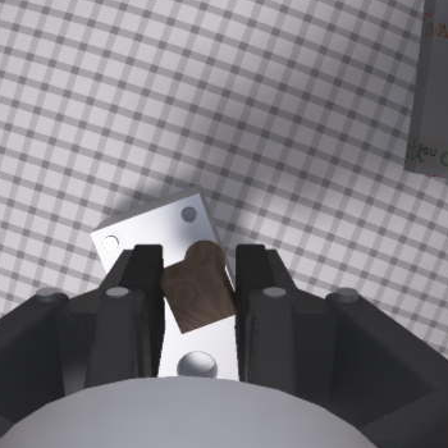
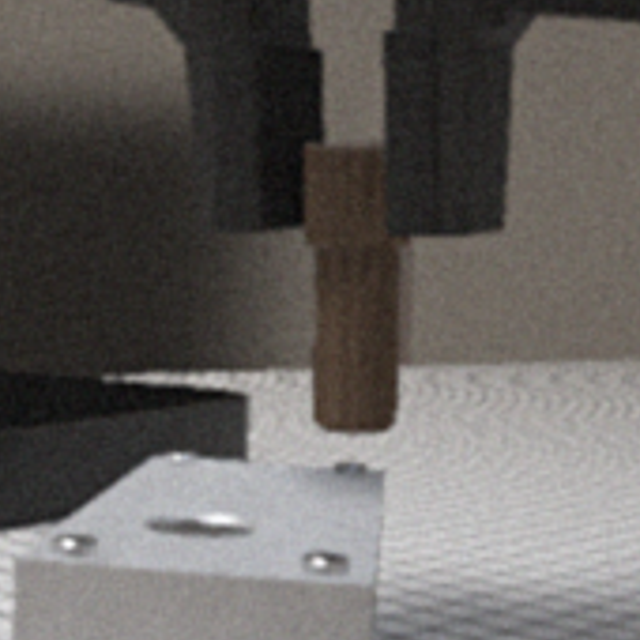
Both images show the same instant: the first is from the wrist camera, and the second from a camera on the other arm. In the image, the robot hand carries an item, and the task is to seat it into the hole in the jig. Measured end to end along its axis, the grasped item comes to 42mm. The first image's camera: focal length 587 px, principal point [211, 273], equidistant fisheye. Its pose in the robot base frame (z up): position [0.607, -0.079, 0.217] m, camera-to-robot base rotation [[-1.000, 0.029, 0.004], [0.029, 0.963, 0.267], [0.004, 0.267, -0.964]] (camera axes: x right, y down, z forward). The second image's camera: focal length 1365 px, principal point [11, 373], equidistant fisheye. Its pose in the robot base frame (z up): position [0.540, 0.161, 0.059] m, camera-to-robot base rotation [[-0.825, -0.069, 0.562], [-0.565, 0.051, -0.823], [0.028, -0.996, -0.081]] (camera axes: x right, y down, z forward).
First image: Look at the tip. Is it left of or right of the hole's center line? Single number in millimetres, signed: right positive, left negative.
+1.2
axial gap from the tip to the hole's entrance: 8.5 mm
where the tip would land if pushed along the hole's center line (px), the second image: [351, 486]
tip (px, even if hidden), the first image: [205, 259]
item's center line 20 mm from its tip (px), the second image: [356, 298]
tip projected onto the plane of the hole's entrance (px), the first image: [205, 252]
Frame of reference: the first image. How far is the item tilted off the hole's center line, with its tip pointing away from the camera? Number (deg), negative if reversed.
+1
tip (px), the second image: [354, 431]
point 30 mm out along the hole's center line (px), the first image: [195, 410]
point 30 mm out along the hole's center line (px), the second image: [211, 285]
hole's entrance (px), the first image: [197, 370]
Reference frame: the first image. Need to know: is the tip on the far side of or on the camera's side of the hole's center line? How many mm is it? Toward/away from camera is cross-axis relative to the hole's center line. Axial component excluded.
43.0 mm to the camera's side
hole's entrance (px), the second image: [201, 525]
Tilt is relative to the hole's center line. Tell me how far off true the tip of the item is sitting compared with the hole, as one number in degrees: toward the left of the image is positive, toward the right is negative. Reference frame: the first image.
-2°
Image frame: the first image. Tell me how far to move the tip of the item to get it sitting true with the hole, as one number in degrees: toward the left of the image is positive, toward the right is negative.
2°
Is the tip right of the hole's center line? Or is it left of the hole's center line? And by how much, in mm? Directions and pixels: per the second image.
20.4 mm right
